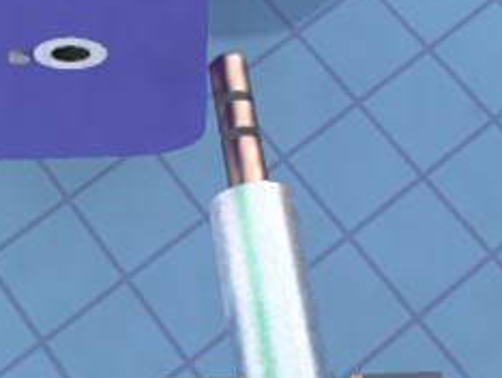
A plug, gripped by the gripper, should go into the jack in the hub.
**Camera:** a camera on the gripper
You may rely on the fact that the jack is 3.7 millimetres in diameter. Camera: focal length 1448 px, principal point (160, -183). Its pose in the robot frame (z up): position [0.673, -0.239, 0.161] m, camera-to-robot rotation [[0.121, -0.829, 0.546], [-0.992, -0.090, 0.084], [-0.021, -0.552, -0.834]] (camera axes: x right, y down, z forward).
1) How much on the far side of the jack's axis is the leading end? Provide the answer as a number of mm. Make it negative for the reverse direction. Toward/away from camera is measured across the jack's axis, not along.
-0.6

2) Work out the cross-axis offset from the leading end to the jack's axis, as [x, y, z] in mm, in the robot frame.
[-2.1, 14.0, -0.4]

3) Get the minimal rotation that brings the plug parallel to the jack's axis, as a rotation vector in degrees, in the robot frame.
[1, -7, -6]

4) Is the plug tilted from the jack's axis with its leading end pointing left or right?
left

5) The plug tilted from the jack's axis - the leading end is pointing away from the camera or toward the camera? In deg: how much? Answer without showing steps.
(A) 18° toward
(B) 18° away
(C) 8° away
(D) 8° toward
C
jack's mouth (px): (70, 53)
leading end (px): (226, 60)
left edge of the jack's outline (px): (49, 54)
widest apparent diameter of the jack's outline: 41 px
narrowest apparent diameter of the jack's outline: 17 px
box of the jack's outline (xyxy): [49, 44, 90, 61]
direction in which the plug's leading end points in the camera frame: [-0.12, -0.75, 0.65]
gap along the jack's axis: 1.3 mm
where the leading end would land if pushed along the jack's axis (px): (225, 46)
